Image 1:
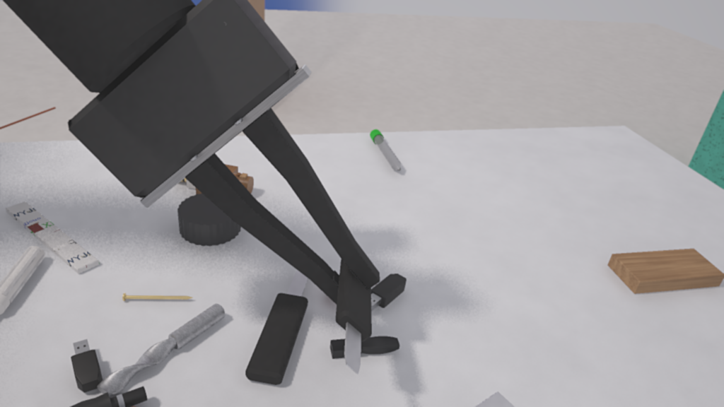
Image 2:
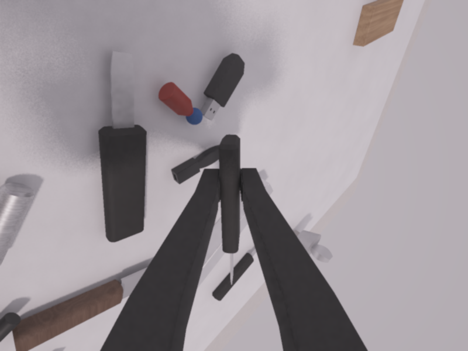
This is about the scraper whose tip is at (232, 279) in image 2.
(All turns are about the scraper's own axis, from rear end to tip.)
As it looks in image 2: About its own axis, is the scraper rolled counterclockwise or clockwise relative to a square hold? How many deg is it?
Clockwise, 6.2°

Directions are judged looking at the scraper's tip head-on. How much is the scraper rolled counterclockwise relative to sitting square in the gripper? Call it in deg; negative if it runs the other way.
6.2

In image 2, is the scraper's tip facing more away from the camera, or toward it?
Away

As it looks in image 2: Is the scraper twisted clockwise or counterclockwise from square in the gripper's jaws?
Clockwise
